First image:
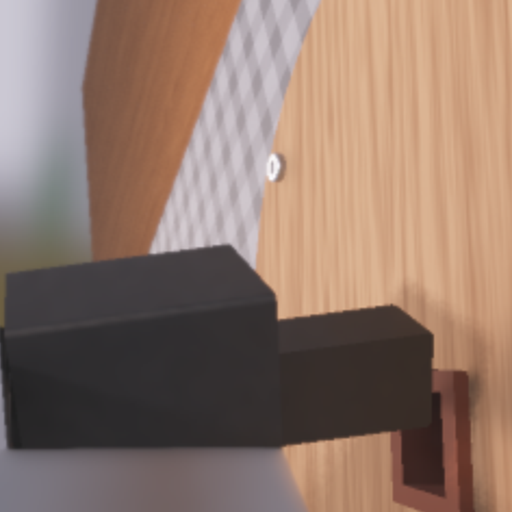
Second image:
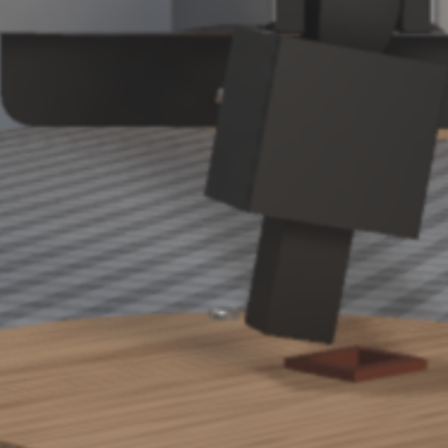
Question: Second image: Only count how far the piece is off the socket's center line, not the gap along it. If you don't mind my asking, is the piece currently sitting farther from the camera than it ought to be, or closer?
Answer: closer

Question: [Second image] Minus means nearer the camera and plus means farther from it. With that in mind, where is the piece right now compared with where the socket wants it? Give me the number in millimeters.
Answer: -4 mm

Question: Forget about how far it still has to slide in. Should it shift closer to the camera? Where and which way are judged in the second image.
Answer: No

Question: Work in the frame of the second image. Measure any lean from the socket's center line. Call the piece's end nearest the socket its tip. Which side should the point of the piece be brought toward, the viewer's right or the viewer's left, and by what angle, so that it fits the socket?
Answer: The viewer's right, 10°

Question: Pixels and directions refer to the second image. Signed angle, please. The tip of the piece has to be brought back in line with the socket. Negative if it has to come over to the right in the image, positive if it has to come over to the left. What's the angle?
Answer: -10°

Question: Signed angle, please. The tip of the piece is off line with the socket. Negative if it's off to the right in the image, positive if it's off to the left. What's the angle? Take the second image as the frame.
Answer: 10°

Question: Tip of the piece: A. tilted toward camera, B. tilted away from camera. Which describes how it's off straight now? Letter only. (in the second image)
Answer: A

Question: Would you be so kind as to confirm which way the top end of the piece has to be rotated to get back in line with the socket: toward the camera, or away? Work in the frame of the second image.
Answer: Toward

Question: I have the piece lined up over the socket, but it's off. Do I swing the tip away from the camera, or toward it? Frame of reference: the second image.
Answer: Away from the camera.

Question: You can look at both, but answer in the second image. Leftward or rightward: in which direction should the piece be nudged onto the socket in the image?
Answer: Rightward

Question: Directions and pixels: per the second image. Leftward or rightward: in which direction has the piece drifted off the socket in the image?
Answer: Leftward
